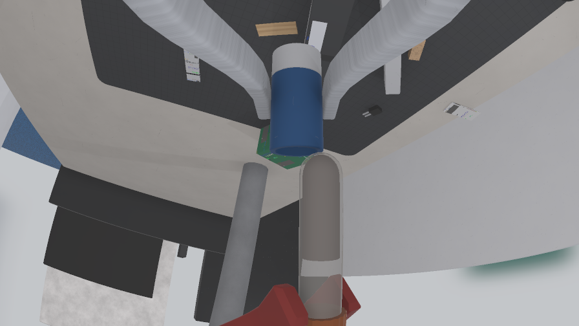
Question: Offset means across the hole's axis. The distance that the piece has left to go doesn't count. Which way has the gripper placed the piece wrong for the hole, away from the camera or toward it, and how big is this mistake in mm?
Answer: Toward the camera, 7 mm.
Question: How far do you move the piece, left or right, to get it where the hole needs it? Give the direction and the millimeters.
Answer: 9 mm left
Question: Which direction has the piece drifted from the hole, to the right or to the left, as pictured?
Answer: It has drifted to the right.
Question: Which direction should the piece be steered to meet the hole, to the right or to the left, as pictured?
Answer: It should be steered to the left.
